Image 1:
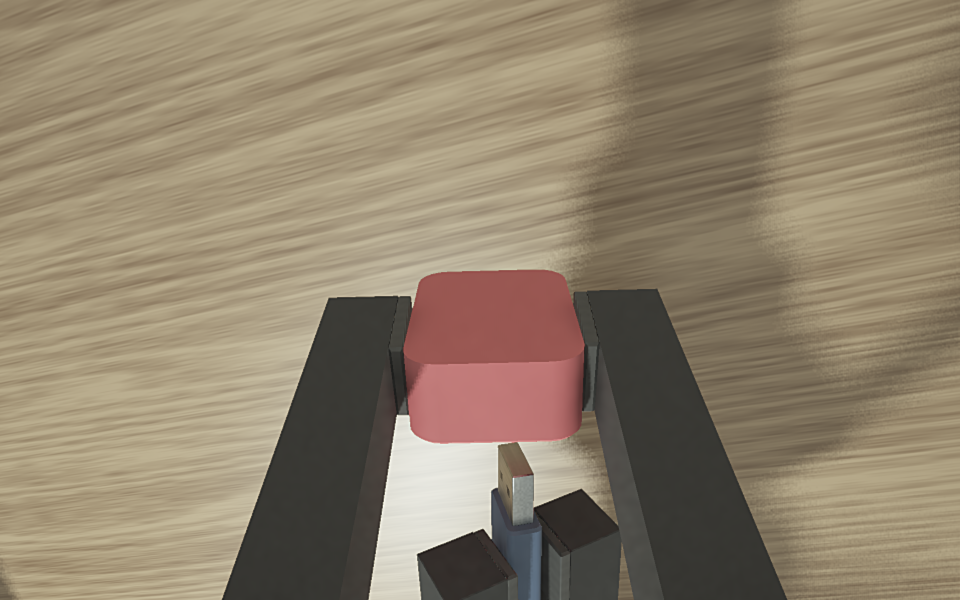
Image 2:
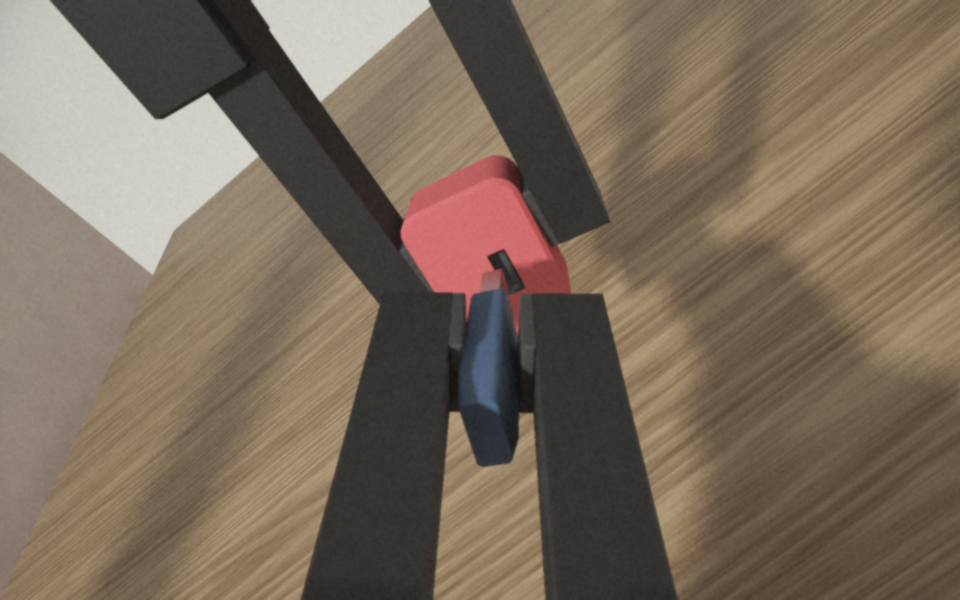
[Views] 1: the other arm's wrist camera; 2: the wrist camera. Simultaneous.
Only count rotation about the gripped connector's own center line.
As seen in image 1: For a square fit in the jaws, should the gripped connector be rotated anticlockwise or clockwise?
anticlockwise

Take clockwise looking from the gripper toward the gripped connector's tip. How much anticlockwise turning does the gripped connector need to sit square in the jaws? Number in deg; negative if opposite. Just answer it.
-14

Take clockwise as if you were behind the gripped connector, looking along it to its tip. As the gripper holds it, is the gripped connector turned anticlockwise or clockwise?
anticlockwise

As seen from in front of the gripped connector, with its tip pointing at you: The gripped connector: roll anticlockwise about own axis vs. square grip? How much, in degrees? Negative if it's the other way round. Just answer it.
-14
